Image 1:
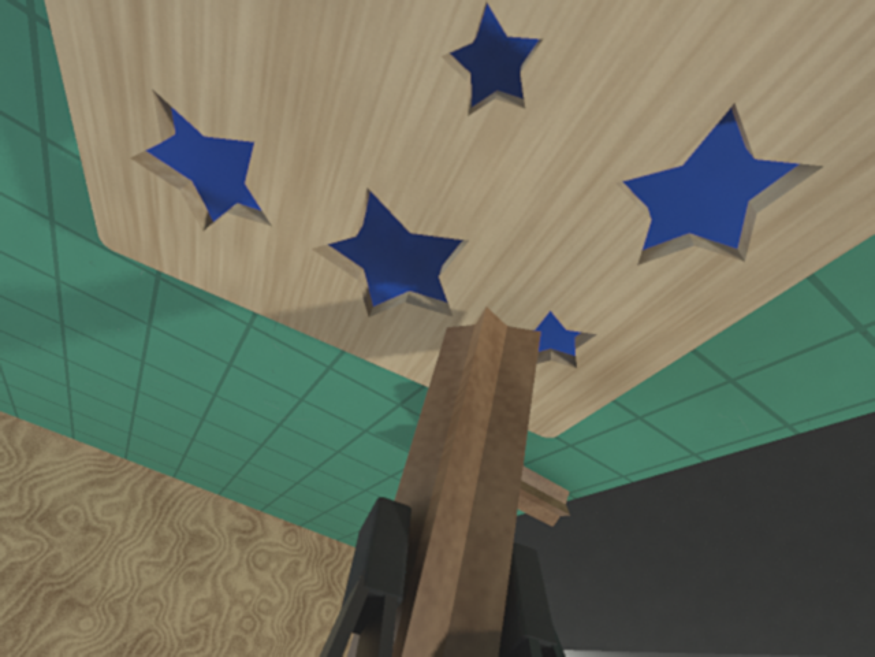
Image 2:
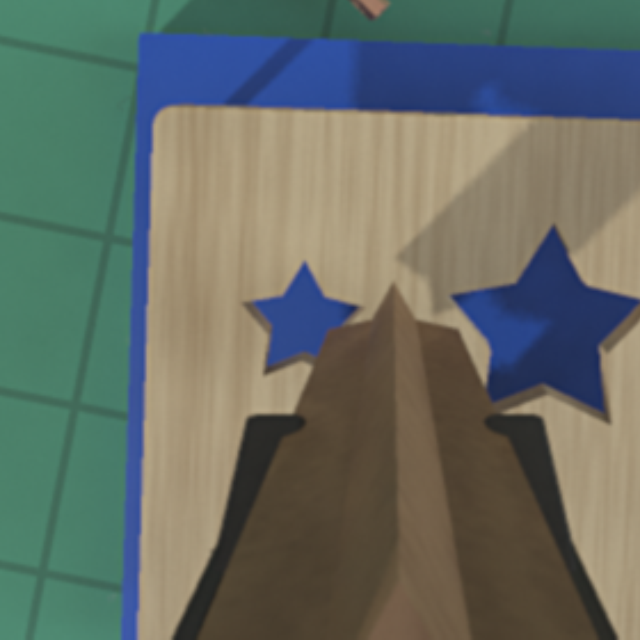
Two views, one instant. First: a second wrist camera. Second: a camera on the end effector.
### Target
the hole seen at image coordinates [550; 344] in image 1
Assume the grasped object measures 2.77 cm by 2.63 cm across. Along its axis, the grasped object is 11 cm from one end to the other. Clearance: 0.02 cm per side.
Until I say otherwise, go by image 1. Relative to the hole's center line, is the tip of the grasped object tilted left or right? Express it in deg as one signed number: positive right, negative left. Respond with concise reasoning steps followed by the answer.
Tip at [494, 338]
50 mm back along its center line: [456, 516]
If it were straight, that would be at [471, 510]
The difference has a component of 17.1 px left
At about 4.57 px/mm, that's 17.1 / 4.57 = 3.7 mm
Its back end leans asin(3.7 / 50) = 4° that way, so its tip points right
Final answer: 4
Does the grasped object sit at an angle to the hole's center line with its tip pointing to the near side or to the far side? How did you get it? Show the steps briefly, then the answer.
If it were straight, the grasped object would be seen about 47° from end-on
It's seen about 55° from end-on
Its back end leans 55 - 47 = 8° to the far side, so its tip points to the near side
Final answer: near side
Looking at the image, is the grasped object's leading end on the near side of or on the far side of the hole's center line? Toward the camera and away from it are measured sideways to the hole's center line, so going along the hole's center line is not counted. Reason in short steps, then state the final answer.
Image 1: tip at [494, 338], hole at [550, 344]
Image 2: tip at [393, 350], hole at [302, 325]
Let g be the gap along the axis, d the offset away from image 1's camera, and s the offset to the right in image 1
s ≈ -17.2 mm
In image 1 it looks -1.4 mm out along the axis: 0.73 g + 0.68 d + 0.06 s = -1.4
In image 2 it looks -1.4 mm out along the axis: 0.36 g - 0.61 d + 0.7 s = -1.4
Solving: g = 10.2 mm, d = -11.4 mm
Final answer: near side
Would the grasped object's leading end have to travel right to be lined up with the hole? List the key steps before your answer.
Tip at [494, 338], hole at [550, 344]
Gap along the axis ≈ 10.1 mm
Pushed straight in, it lands at [497, 315]
Its miss has a component of 54.7 px left
Scale that way ≈ 3.18 px/mm
Offset = 54.7 / 3.18 = 17.2 mm
Final answer: yes
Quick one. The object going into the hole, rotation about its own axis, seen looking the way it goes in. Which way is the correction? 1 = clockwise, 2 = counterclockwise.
1
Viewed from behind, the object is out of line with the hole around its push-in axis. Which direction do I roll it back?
Clockwise
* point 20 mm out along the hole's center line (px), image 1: [550, 394]
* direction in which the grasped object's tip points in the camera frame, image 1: [0.23, -0.78, 0.58]
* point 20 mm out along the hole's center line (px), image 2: [289, 362]
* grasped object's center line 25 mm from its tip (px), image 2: [394, 386]
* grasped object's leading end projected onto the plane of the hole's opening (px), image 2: [393, 333]
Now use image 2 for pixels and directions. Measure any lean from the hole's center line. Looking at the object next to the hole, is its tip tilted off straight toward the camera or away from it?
Its tip is tilted off away from the camera.
